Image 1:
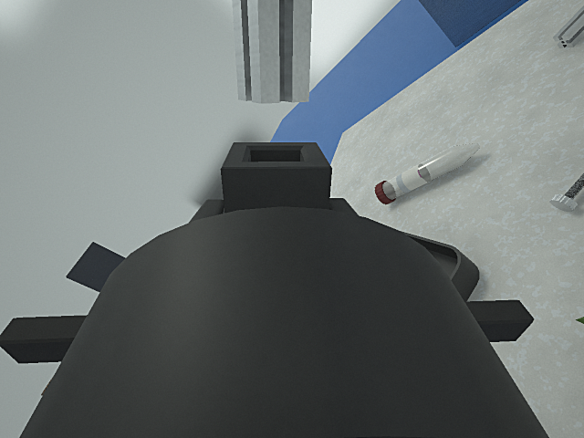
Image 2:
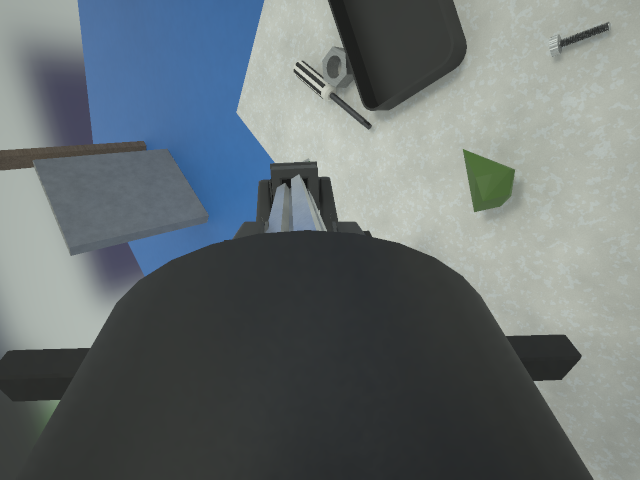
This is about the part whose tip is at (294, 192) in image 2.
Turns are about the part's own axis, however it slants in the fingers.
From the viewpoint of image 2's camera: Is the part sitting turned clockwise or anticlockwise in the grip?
anticlockwise
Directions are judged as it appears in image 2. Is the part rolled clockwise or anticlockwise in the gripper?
anticlockwise
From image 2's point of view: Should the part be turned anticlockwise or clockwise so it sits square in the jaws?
clockwise
